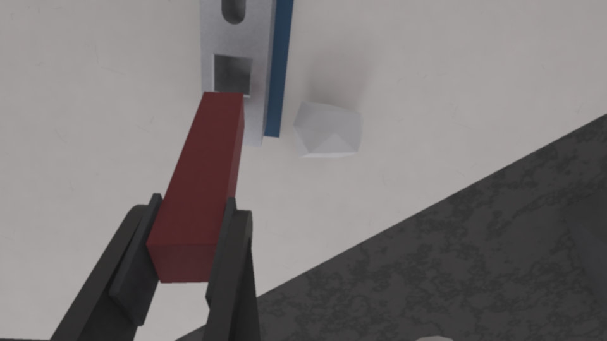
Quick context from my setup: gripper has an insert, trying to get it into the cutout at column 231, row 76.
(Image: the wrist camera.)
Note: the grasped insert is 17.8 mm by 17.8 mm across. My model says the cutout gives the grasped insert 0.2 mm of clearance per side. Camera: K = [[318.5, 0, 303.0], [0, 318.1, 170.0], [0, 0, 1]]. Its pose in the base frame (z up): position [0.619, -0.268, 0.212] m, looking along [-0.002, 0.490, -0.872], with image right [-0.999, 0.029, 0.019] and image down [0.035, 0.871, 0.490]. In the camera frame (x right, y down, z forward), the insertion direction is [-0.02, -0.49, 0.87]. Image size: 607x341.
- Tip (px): (225, 108)
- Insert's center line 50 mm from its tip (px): (209, 176)
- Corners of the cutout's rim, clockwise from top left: (213, 54), (251, 59), (249, 95), (213, 91)
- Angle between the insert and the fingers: 8°
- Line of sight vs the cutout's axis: 17°
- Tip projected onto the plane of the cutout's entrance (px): (231, 99)
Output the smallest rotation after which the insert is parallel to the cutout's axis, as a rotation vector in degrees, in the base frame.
[10, 3, 0]
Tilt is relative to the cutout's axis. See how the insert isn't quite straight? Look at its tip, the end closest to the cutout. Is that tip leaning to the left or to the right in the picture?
Left
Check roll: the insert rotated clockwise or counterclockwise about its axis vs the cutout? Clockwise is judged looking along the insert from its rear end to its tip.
Counterclockwise
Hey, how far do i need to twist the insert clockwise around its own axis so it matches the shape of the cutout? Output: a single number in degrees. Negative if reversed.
+4
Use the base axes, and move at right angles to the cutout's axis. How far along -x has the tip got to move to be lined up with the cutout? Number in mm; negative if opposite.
+2
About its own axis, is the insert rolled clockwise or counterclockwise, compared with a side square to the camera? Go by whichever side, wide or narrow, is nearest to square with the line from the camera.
Counterclockwise
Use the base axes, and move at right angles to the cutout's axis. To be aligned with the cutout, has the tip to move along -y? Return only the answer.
Yes
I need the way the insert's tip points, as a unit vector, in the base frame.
[0.05, -0.18, -0.98]
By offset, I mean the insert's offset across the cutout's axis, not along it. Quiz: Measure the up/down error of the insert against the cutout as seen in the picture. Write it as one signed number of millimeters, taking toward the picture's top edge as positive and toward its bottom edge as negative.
-12 mm
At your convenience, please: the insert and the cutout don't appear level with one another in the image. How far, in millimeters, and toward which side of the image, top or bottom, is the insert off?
Toward the bottom, 12 mm
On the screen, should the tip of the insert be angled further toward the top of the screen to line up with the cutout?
No
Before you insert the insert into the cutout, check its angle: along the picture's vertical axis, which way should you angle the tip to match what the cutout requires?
Down
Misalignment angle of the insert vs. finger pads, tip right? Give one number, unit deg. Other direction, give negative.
-4
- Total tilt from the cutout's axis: 11°
